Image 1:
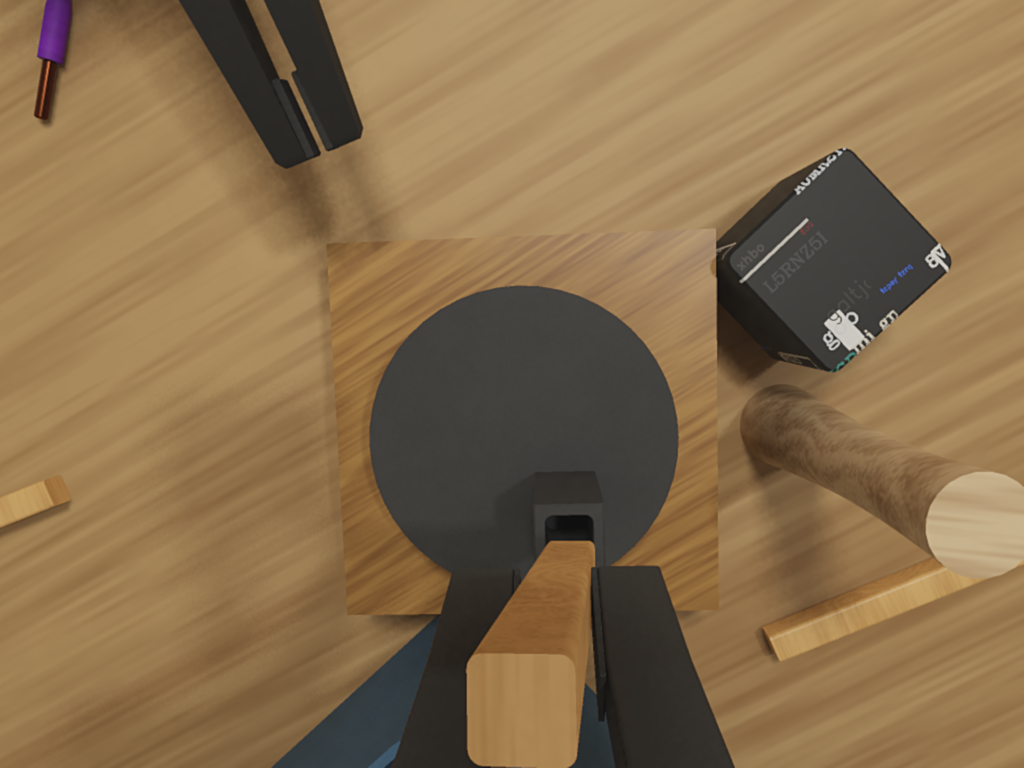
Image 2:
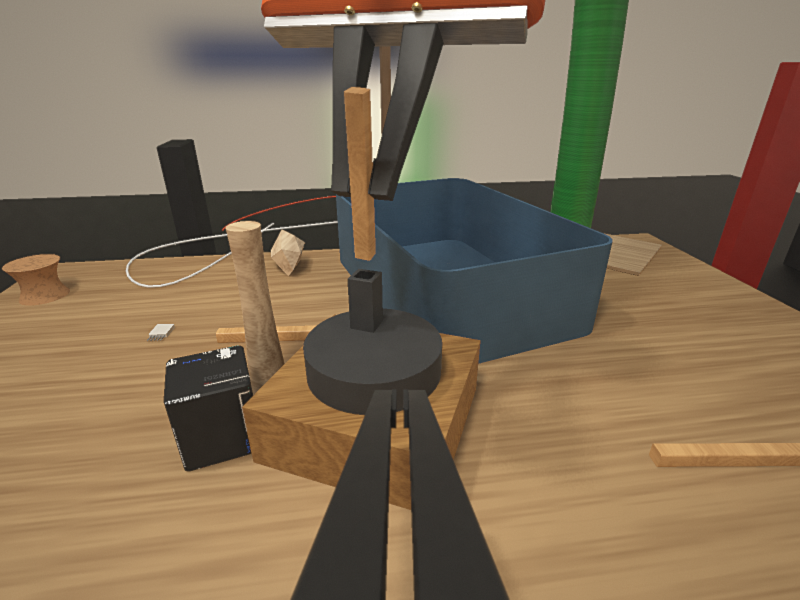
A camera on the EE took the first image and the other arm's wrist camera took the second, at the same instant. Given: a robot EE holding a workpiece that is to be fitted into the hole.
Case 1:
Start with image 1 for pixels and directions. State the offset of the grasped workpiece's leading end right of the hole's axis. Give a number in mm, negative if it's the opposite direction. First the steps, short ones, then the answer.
Tip at [570, 565], hole at [569, 539]
Gap along the axis ≈ 11.2 mm
Pushed straight in, it lands at [569, 547]
Its miss has a component of 0.9 px left
Scale that way ≈ 4.89 px/mm
Offset = 0.9 / 4.89 = 0.2 mm
So: -0.2

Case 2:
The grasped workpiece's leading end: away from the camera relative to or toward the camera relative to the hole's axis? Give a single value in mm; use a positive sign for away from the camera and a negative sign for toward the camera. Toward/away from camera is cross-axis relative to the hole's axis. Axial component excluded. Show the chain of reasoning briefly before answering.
Image 1: tip at [570, 565], hole at [569, 539]
Image 2: tip at [365, 254], hole at [364, 274]
Let g be the gap along the axis, d the offset away from image 1's camera, and s the offset to the right in image 1
s ≈ -0.2 mm
In image 1 it looks 4.9 mm out along the axis: 0.29 g + 0.96 d = 4.9
In image 2 it looks 10.8 mm out along the axis: 0.91 g + 0.38 d + 0.14 s = 10.8
Solving: g = 11.2 mm, d = 1.7 mm
So: 1.7

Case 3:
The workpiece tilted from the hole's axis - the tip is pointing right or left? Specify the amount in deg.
Right, 4 degrees

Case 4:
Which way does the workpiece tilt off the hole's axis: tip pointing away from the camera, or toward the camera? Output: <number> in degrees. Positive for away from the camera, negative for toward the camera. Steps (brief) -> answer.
If it were straight, the workpiece would be seen about 19° from end-on
It's seen about 9° from end-on
Its back end leans 19 - 9 = 10° toward the camera, so its tip points away from the camera
So: 10

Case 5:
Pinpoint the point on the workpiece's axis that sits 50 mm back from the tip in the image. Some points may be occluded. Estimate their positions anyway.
[551, 622]

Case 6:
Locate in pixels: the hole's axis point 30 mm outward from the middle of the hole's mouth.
[574, 593]

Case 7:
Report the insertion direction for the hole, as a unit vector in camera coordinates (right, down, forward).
[0.05, -0.10, 0.99]

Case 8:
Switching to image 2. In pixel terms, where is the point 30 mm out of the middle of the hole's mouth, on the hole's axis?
[362, 222]

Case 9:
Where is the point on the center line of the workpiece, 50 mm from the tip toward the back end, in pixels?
[361, 165]

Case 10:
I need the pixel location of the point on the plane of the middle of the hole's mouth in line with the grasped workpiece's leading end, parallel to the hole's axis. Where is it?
[366, 273]
